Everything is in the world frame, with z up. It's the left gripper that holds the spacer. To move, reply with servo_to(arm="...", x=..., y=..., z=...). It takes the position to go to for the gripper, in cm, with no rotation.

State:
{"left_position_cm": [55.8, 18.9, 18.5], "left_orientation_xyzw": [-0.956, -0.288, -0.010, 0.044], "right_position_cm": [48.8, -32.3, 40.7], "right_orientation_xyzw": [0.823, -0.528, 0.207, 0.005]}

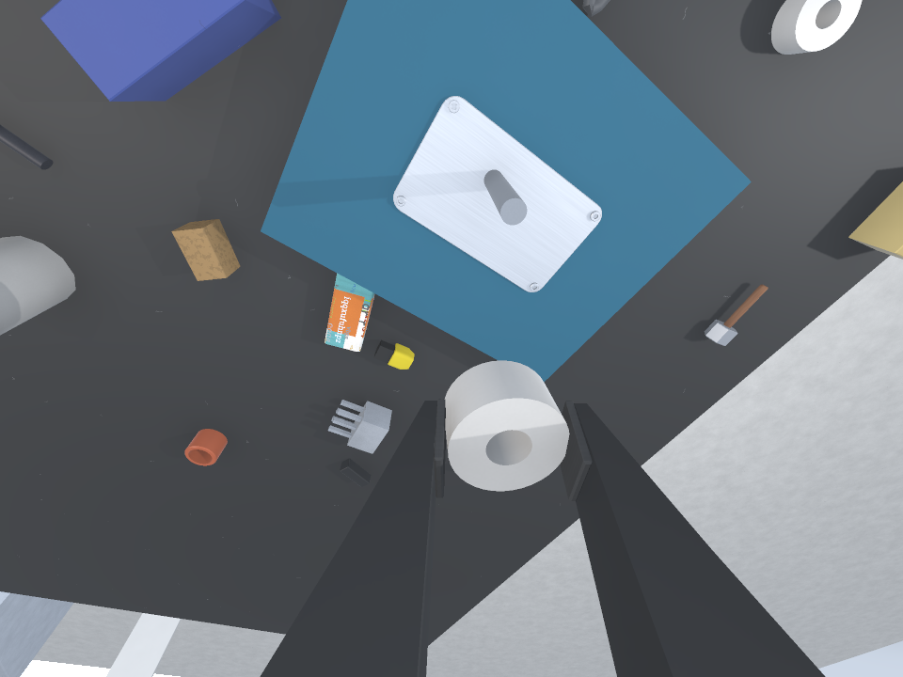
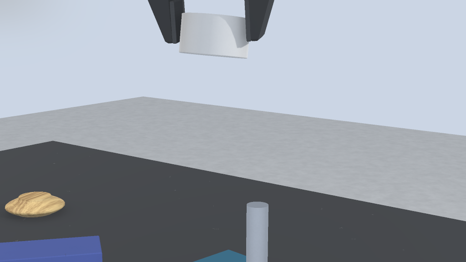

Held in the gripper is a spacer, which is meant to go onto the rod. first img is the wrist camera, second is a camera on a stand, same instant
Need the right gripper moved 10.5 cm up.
servo_to(arm="right", x=48.8, y=-32.3, z=51.2)
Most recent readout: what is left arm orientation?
[-0.956, -0.288, -0.010, 0.044]
